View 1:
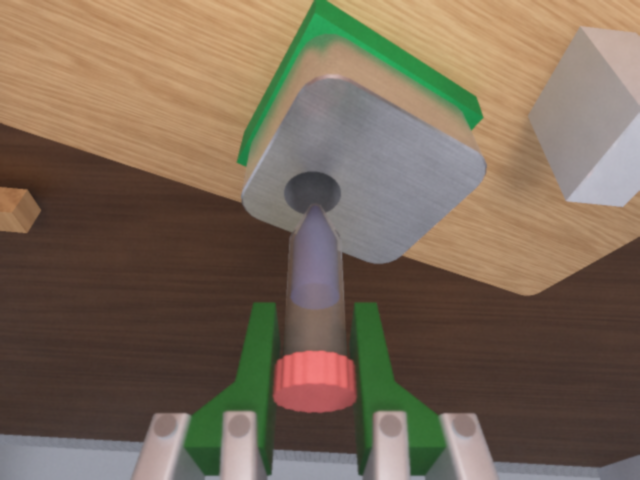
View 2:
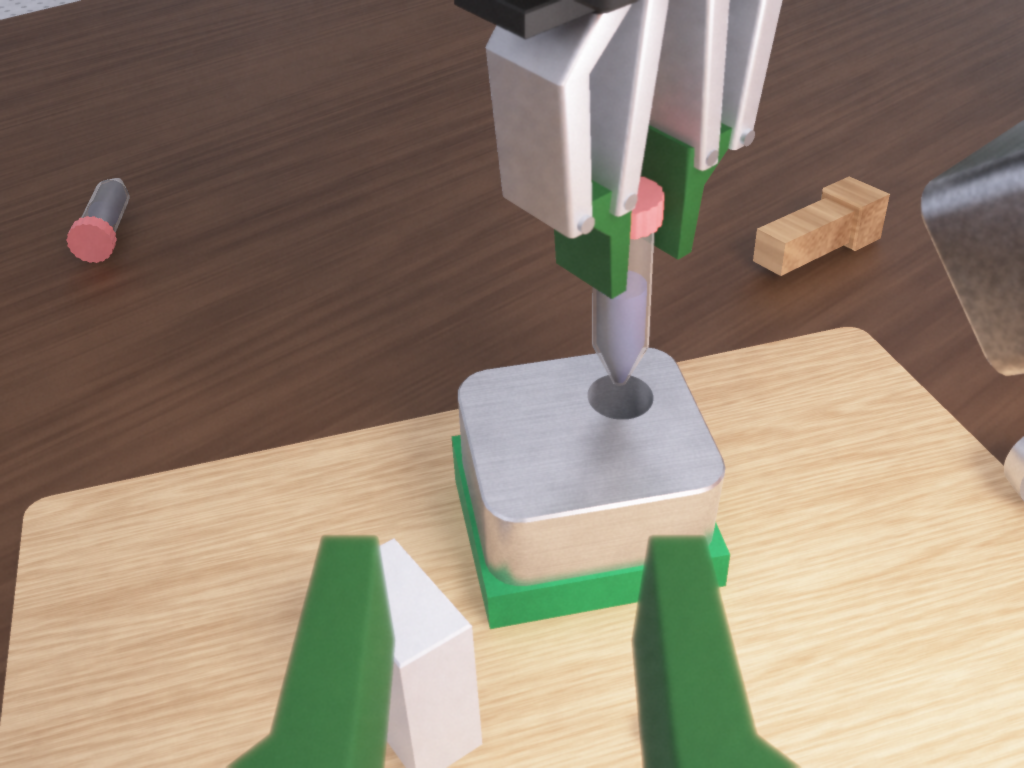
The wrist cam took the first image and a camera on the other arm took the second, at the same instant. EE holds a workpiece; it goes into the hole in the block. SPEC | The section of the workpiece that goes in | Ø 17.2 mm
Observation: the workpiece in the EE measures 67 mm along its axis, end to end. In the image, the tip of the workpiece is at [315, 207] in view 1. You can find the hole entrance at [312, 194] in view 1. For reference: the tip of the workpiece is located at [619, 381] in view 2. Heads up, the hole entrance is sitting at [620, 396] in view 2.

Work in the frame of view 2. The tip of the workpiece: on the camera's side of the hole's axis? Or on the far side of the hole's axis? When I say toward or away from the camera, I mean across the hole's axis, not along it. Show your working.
View 2: tip at [619, 381], hole at [620, 396]
View 1: tip at [315, 207], hole at [312, 194]
Let g be the gap along the axis, d the offset away from view 2's camera, and s the offset to the right in view 2
s ≈ -0.7 mm
In view 2 it looks 4.6 mm out along the axis: 0.72 g + 0.69 d = 4.6
In view 1 it looks 1.1 mm across the axis (right is positive): -0.75 d - 0.67 s = 1.1
Solving: g = 7.2 mm, d = -0.8 mm
Answer: camera's side
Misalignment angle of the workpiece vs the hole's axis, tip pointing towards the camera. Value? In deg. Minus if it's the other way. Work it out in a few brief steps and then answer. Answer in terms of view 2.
Tip at [619, 381]
30 mm back along its center line: [621, 304]
If it were straight, that would be at [625, 307]
The difference has a component of 2.5 px away from the camera
At about 2.13 px/mm, that's 2.5 / 2.13 = 1.2 mm
Its tail end leans asin(1.2 / 30) = 2° that way, so its tip points towards the camera
Answer: +2
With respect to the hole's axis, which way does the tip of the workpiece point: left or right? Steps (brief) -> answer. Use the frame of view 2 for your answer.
Tip at [619, 381]
30 mm back along its center line: [621, 304]
If it were straight, that would be at [625, 307]
The difference has a component of 4.2 px left
At about 3.41 px/mm, that's 4.2 / 3.41 = 1.2 mm
Its tail end leans asin(1.2 / 30) = 2° that way, so its tip points right
Answer: right
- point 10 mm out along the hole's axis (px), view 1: [312, 213]
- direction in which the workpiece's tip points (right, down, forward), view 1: [0.00, -0.77, 0.64]
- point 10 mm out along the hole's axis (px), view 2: [622, 373]
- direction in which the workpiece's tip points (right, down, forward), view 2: [0.05, 0.76, 0.65]
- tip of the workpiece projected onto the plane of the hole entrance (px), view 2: [618, 397]
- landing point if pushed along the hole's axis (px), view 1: [315, 194]
